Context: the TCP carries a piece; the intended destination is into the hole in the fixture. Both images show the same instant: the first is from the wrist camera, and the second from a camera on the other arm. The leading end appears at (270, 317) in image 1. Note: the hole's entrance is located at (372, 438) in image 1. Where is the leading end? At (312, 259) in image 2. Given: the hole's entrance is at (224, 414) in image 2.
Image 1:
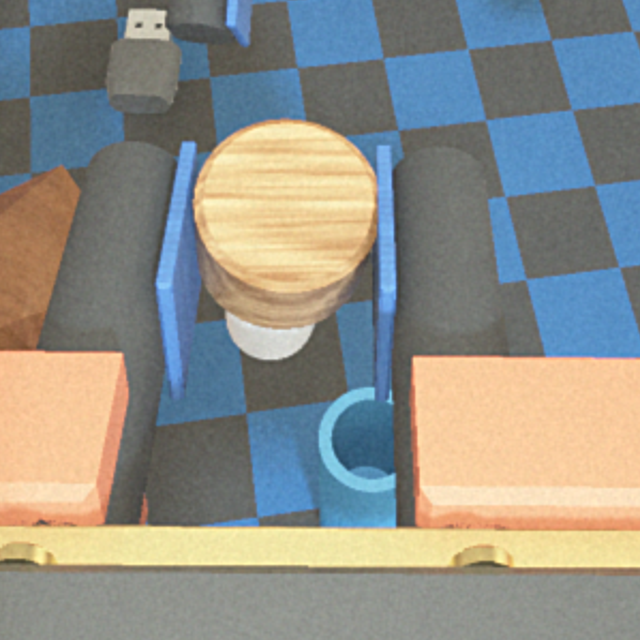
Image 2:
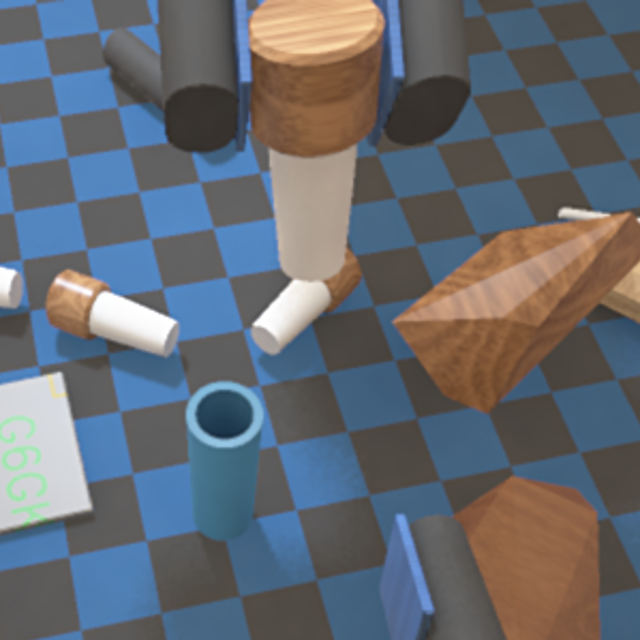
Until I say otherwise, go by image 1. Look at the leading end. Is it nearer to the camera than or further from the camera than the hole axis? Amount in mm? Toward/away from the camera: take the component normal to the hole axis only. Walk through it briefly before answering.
Image 1: leading end at (270, 317), hole at (372, 438)
Image 2: leading end at (312, 259), hole at (224, 414)
Let g be the gap along the axis, d the offset away from image 1's camera, and s the offset to the right in image 1
s ≈ -15.9 mm
In image 1 it looks 14.6 mm out along the axis: 0.31 g + 0.94 d + 0.12 s = 14.6
In image 2 it looks 28.9 mm out along the axis: 0.54 g - 0.84 d - 0.08 s = 28.9
Solving: g = 51.9 mm, d = 0.5 mm
Answer: 0.5 mm further
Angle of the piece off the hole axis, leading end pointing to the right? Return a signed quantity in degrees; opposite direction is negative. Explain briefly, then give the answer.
Leading end at (270, 317)
30 mm back along its center line: (282, 240)
If it were straight, that would be at (259, 211)
The difference has a component of 24.0 px to the right
At about 8.74 px/mm, that's 24.0 / 8.74 = 2.7 mm
Its upper end leans asin(2.7 / 30) = 5° that way, so its leading end points to the left
Answer: -5
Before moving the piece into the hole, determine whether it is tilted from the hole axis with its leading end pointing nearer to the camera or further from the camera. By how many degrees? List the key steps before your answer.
If it were straight, the piece would be seen about 24° from end-on
It's seen about 17° from end-on
Its upper end leans 24 - 17 = 7° nearer to the camera, so its leading end points further from the camera
Answer: 7 degrees further
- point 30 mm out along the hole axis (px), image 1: (379, 376)
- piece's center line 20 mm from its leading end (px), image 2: (312, 162)
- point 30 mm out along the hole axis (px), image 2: (226, 337)
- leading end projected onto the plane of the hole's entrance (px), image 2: (288, 411)
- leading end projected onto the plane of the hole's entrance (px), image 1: (282, 437)
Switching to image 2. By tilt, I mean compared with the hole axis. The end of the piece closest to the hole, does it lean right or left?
It leans right.
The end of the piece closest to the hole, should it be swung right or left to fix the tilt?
It should be swung left.
